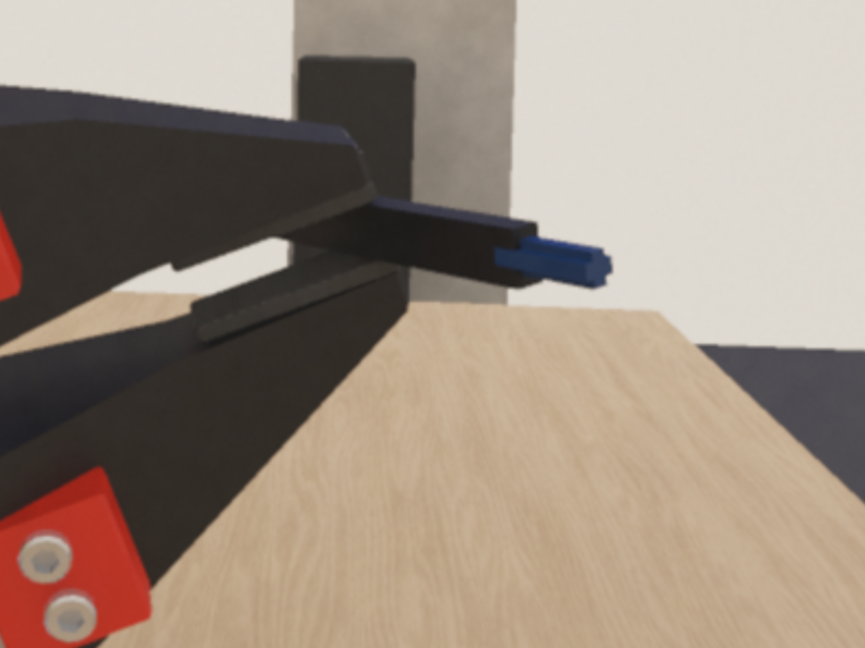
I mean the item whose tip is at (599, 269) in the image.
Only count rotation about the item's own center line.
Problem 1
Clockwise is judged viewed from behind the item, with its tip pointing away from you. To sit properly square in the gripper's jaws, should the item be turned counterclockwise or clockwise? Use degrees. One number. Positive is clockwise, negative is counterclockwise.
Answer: 15
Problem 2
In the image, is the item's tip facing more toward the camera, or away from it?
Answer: toward
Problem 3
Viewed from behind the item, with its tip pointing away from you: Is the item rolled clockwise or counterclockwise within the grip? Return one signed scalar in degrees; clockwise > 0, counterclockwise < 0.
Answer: -15
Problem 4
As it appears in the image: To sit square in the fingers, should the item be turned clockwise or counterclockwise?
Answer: counterclockwise
